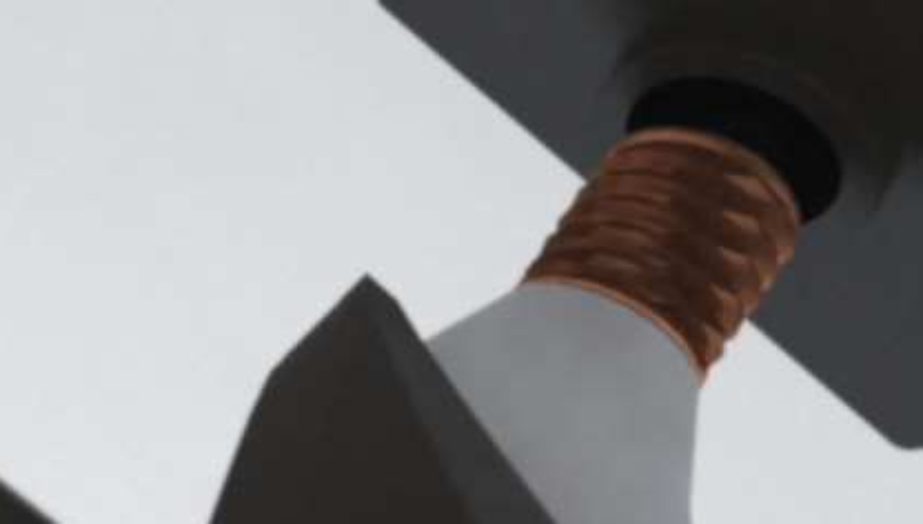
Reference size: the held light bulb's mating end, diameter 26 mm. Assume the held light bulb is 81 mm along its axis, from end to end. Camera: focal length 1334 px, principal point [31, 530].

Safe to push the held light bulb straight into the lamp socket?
Yes. It's lined up and straight, so push it straight in.
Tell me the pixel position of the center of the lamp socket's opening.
[728, 156]
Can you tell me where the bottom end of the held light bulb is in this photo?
[700, 195]
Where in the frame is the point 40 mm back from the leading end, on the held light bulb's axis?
[535, 442]
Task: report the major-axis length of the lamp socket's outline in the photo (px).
225 px
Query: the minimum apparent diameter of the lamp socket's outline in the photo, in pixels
139 px
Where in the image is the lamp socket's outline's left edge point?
[630, 108]
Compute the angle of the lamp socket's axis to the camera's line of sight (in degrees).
54°
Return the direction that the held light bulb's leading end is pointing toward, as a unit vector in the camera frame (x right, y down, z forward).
[0.59, -0.79, 0.16]
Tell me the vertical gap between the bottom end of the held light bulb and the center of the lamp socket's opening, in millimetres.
6 mm
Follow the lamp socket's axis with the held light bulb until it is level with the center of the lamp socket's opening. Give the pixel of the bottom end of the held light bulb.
[725, 157]
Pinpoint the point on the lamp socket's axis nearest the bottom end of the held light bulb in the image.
[703, 194]
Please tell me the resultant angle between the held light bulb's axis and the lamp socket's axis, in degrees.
0°
